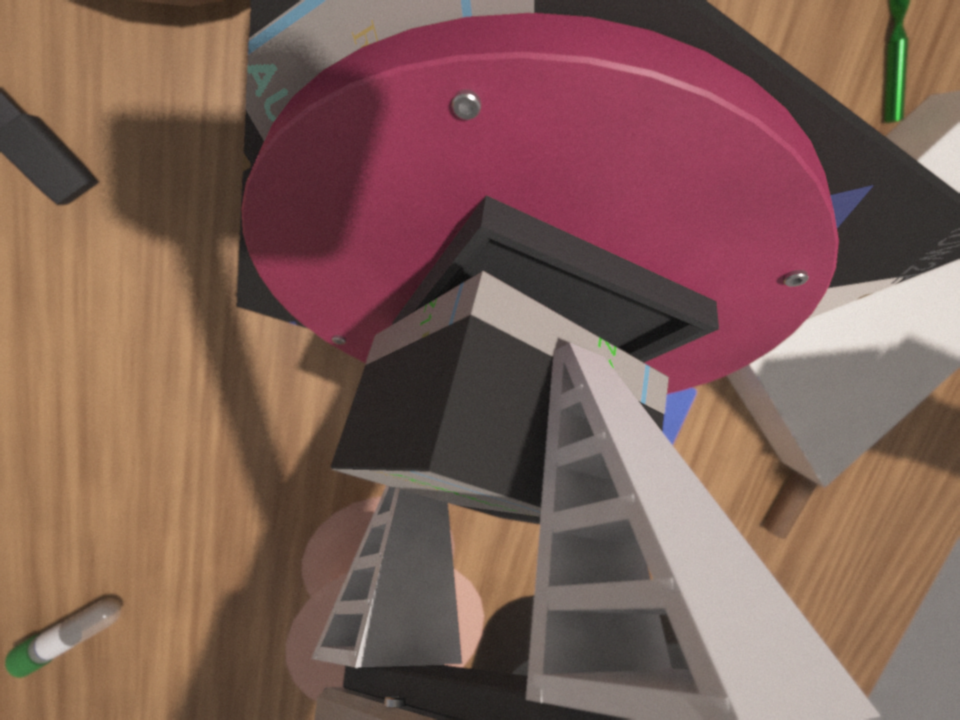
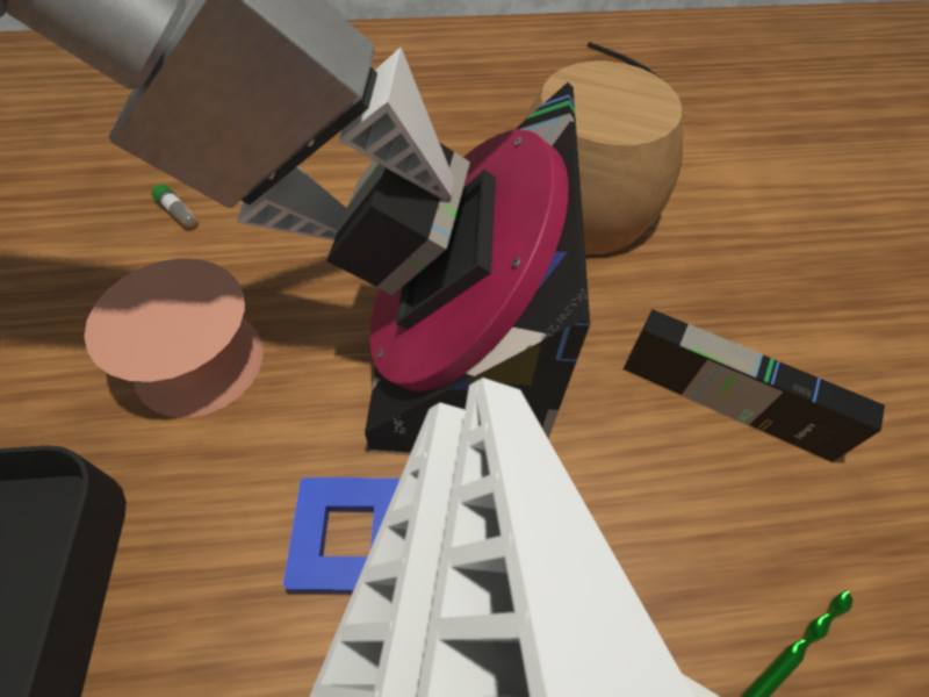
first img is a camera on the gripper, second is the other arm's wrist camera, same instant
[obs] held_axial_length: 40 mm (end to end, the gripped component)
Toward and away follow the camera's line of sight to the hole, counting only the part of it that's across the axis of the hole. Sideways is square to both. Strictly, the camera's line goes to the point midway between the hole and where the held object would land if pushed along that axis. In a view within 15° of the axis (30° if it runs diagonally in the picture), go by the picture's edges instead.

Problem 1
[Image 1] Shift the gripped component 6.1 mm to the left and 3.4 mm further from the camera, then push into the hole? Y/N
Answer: No. That move goes the wrong way. Tilt the gripped component's back end 6 deg to the right and 4 deg nearer to the camera, pivoting on its leading end. Twist it 8 deg anticlockwise, as seen from its back end. Shift the gripped component 6.1 mm to the right and 3.4 mm further from the camera. Then push it straight in.

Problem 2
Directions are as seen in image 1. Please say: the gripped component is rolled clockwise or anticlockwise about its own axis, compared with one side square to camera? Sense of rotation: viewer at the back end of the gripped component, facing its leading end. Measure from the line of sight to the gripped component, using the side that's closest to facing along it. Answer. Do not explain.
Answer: Clockwise
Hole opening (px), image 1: (534, 337)
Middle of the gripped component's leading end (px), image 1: (510, 353)
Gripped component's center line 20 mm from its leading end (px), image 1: (494, 423)
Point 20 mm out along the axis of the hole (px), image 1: (528, 404)
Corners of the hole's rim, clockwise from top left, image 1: (490, 245), (692, 330), (560, 392), (404, 343)
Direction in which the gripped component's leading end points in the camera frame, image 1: [0.23, -0.91, 0.35]
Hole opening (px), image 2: (439, 247)
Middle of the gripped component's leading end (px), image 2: (430, 231)
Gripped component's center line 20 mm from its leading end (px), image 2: (397, 212)
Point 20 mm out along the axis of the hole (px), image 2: (409, 228)
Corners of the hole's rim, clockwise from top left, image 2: (413, 235), (478, 178), (472, 262), (401, 314)
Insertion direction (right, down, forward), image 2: [0.76, 0.39, 0.52]
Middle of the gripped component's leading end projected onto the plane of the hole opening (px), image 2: (440, 237)
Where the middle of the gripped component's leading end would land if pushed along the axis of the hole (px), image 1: (512, 330)

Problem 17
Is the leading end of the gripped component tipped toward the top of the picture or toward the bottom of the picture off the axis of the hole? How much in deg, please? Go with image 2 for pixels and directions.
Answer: Up, 2 deg

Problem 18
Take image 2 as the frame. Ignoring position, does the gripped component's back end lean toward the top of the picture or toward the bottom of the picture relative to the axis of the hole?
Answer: Down

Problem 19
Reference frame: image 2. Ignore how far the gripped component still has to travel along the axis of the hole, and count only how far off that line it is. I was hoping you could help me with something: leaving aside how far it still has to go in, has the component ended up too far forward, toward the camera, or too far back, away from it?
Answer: back
